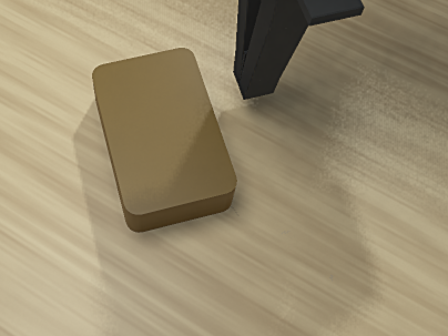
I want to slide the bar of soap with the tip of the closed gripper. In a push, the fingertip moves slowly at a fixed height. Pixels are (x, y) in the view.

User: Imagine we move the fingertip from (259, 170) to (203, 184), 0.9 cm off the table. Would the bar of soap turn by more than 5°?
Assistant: Yes

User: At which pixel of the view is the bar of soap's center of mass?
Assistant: (161, 136)
